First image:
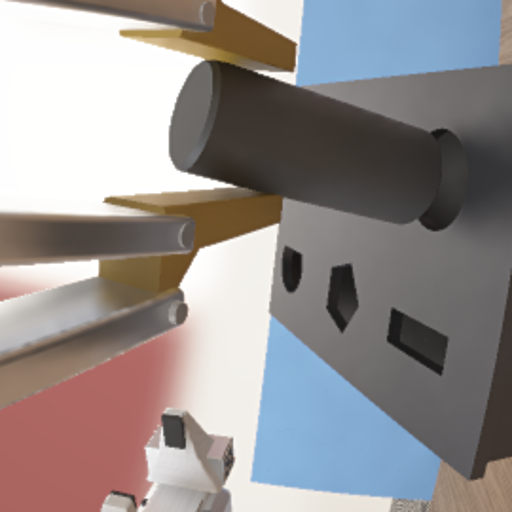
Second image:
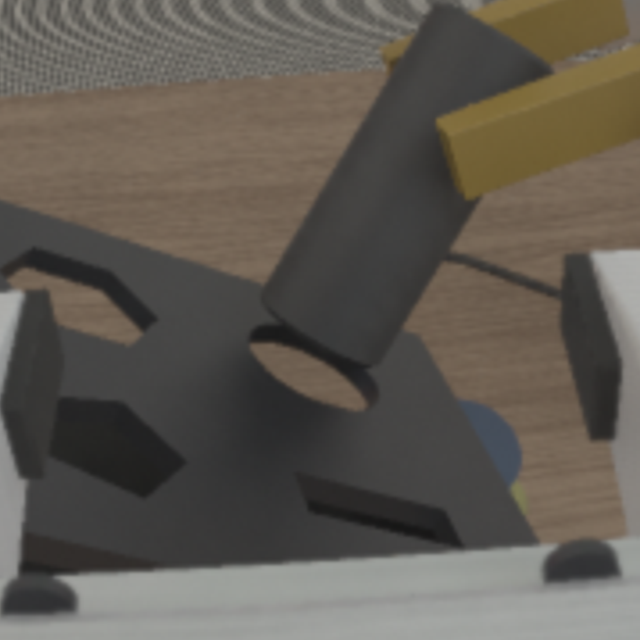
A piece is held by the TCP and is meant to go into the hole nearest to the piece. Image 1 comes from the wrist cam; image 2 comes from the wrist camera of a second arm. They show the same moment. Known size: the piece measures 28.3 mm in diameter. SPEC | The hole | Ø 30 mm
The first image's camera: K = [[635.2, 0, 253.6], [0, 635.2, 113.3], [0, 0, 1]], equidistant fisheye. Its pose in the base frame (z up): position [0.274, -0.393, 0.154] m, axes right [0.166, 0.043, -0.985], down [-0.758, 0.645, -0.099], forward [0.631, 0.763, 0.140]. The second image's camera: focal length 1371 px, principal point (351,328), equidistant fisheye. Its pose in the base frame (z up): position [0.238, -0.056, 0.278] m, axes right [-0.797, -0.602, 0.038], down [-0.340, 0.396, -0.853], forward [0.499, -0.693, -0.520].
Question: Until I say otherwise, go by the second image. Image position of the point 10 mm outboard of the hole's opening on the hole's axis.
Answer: (336,325)
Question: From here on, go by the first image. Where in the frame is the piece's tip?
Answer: (411,177)
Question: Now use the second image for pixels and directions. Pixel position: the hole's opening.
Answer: (315,365)
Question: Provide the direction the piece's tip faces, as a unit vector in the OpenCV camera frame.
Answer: [-0.51, 0.84, 0.17]
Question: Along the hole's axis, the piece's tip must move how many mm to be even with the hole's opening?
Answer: 7.1 mm
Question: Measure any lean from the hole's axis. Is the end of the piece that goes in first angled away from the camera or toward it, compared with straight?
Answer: toward
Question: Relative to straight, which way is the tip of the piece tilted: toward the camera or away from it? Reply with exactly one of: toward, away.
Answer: toward
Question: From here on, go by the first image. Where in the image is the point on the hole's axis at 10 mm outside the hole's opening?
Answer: (408,177)
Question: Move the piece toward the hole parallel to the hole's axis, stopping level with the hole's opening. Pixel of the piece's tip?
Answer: (431,178)
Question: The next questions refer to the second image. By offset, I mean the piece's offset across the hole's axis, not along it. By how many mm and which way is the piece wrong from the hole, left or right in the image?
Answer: 2.8 mm left
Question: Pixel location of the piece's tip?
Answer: (316,333)
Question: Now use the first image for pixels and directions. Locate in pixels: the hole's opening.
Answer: (437,179)
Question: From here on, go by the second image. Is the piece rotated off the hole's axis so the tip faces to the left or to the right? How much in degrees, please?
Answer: Left, 3°
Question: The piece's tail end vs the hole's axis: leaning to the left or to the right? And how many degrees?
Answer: Right, 3°
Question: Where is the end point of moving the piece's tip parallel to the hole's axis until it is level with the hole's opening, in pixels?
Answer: (301,361)
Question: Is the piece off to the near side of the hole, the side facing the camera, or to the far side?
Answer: near
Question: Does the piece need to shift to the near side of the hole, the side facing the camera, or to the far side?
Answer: far
